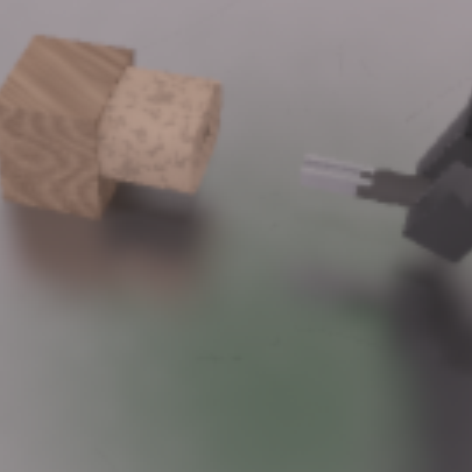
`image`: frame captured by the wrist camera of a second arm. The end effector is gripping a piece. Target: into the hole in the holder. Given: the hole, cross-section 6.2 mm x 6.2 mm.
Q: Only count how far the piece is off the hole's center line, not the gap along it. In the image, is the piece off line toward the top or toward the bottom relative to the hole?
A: Toward the bottom
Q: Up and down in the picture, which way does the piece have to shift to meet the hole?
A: Up
